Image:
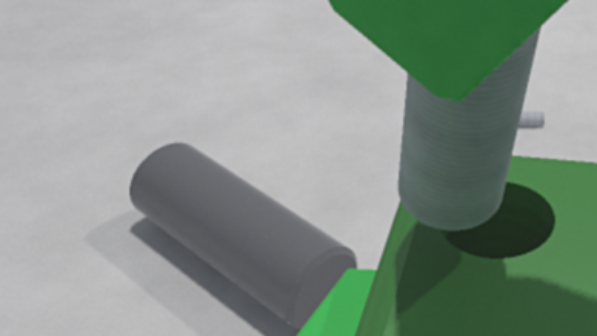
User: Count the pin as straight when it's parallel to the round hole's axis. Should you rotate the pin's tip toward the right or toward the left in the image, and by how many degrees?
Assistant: Toward the right, 5.9°

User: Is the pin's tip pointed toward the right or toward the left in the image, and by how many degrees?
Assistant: Toward the left, 5.9°

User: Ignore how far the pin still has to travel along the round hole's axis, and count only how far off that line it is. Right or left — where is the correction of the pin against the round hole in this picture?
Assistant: Right

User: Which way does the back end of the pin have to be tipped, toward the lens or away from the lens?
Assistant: Away from the lens

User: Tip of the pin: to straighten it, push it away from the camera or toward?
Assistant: Toward

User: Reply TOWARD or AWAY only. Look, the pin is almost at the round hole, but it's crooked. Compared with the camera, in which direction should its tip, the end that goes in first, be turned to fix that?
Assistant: TOWARD

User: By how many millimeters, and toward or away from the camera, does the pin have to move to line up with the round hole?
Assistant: 1.3 mm away from the camera.

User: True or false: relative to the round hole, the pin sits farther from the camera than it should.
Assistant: False
